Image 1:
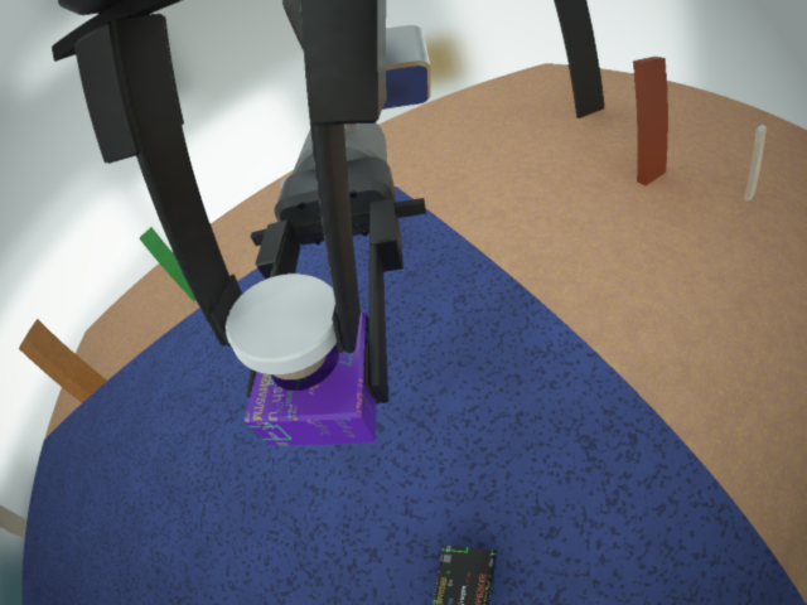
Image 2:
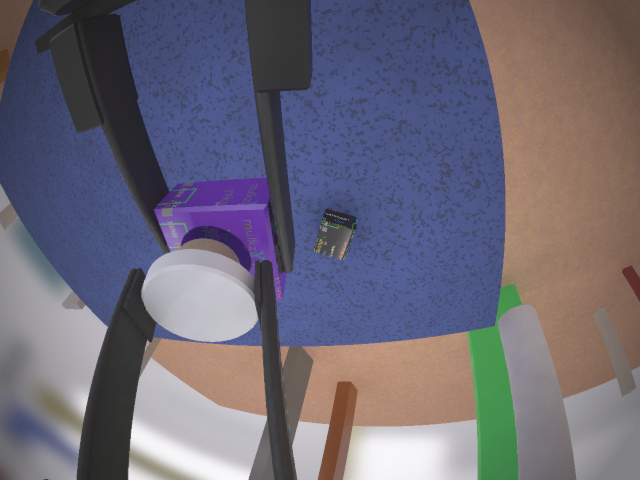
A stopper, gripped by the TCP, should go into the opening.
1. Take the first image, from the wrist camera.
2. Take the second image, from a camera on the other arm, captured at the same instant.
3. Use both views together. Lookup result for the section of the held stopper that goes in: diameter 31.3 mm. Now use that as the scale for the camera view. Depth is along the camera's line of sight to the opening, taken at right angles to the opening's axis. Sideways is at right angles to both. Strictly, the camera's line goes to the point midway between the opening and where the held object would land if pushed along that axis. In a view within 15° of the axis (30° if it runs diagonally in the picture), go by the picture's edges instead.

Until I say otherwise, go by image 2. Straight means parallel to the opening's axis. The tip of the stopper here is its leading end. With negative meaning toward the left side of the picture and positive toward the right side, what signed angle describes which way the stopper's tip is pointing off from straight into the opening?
-9°

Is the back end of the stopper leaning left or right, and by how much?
Right, 9°

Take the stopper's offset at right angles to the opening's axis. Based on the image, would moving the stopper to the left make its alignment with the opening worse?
Yes

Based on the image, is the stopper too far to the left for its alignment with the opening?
Yes
